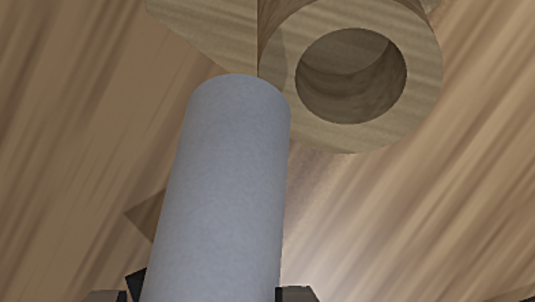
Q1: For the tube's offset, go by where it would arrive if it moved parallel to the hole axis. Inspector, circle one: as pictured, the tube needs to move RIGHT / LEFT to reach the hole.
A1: Right
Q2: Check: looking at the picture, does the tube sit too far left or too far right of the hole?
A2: Too far left
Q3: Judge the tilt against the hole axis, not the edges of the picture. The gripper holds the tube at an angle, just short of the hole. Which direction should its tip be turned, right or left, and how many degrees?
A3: Left, 5 degrees
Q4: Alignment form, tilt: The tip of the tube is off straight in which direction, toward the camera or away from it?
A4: The tip is off straight by 6° toward the camera.
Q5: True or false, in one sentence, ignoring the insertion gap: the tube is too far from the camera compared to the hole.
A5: True, it is too far from the camera.
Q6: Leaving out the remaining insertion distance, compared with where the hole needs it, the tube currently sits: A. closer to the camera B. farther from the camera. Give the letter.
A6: B
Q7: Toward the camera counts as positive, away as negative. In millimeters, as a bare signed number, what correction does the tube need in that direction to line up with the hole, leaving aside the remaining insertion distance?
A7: 2.8
